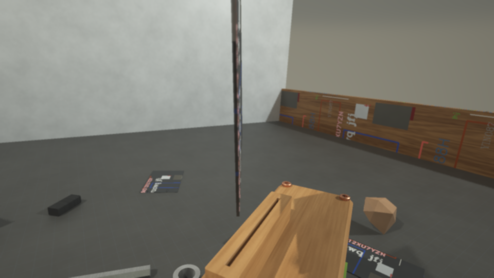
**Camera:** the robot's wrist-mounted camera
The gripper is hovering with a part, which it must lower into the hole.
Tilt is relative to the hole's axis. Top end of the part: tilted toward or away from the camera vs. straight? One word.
toward

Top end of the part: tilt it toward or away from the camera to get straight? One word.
away

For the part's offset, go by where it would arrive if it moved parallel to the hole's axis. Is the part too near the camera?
Yes

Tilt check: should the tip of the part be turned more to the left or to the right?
left

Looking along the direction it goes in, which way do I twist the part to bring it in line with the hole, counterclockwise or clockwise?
Twist it 25° clockwise.

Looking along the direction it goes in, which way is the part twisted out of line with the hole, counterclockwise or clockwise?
It's twisted 25° counterclockwise out of line.

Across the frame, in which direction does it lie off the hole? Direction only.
left

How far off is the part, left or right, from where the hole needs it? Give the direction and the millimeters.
9 mm left

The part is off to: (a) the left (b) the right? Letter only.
a
